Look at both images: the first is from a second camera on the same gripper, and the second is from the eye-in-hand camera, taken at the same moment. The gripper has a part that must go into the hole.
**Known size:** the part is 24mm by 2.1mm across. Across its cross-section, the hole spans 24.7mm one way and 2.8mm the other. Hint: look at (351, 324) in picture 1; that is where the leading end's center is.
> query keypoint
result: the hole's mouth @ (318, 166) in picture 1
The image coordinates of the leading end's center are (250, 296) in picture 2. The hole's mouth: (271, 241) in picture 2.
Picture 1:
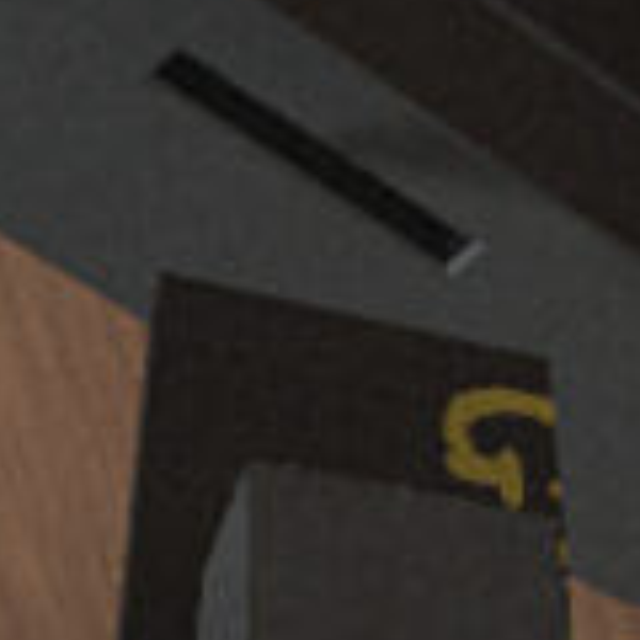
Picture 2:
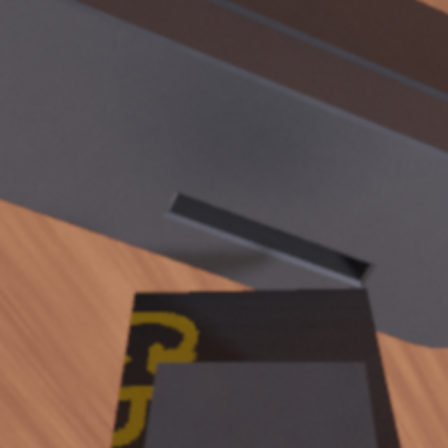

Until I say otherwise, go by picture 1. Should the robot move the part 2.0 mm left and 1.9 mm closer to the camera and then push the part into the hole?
Not yet. Turn the part 24° clockwise, as seen from its tail end. Then make that move, and push it straight in.
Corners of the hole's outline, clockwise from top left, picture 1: (151, 80), (180, 54), (475, 247), (446, 271)
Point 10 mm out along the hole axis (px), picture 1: (318, 280)
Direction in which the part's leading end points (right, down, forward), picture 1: [0.02, -0.54, 0.84]
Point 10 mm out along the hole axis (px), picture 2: (274, 296)
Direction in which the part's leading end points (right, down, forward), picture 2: [-0.03, -0.49, 0.87]
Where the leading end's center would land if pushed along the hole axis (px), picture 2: (250, 232)
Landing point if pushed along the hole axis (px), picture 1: (349, 188)
